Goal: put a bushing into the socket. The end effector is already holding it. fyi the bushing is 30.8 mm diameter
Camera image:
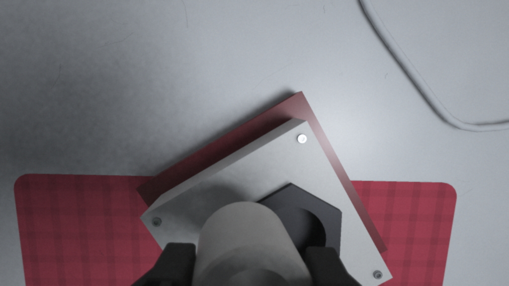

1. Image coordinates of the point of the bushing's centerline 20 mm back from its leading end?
[250, 282]

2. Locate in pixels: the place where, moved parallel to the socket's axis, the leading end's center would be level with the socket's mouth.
[243, 217]

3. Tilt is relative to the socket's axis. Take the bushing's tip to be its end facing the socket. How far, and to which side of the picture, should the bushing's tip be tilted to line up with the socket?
6° to the right

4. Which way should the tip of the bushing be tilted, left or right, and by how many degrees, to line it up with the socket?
Right, 6 degrees

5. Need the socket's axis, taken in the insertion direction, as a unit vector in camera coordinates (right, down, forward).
[-0.02, -0.16, 0.99]

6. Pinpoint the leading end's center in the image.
[243, 243]

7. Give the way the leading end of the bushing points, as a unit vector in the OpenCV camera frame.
[-0.13, -0.15, 0.98]

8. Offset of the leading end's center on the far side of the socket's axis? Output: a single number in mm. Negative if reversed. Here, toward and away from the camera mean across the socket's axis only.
-13.9

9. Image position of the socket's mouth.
[290, 240]

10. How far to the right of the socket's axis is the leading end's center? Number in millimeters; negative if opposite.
-18.5

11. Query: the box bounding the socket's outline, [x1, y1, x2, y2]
[255, 207, 326, 272]
